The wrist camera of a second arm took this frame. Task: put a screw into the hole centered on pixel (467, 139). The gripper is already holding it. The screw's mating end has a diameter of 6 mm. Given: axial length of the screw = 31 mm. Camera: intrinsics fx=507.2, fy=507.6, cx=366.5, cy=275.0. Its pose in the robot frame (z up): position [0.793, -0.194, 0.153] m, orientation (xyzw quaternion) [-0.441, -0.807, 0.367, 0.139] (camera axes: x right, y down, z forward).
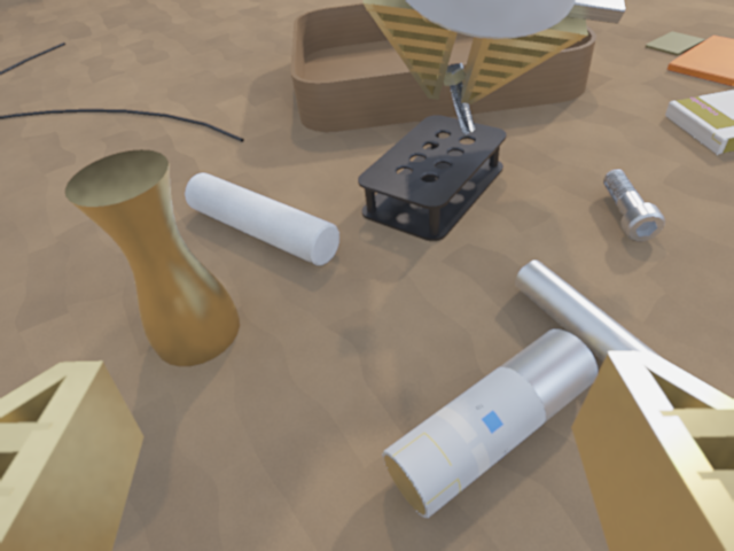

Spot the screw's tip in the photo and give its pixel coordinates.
x=468, y=130
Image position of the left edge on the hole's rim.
x=459, y=139
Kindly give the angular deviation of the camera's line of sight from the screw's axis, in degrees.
61°
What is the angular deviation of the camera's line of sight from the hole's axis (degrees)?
60°
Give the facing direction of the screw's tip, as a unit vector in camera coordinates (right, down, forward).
[0.36, 0.68, 0.63]
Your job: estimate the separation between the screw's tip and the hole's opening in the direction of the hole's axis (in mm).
9.9 mm
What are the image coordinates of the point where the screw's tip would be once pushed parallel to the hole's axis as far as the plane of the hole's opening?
x=467, y=148
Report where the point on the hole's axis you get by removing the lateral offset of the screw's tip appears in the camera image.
x=467, y=121
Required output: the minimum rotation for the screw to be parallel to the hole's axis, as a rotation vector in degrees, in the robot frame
[-13, -8, 0]
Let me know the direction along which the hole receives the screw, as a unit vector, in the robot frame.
[0.00, 0.00, -1.00]
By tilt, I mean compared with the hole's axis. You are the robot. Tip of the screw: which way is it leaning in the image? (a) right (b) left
a
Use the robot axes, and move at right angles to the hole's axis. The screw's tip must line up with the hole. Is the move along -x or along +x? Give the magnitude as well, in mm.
-x, 7.6 mm
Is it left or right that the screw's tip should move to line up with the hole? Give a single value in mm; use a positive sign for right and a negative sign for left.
-0.6
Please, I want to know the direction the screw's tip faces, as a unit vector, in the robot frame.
[-0.14, 0.23, -0.96]
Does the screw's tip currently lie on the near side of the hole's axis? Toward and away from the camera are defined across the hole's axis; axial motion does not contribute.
yes
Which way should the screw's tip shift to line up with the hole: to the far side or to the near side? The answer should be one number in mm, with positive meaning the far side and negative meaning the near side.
8.8
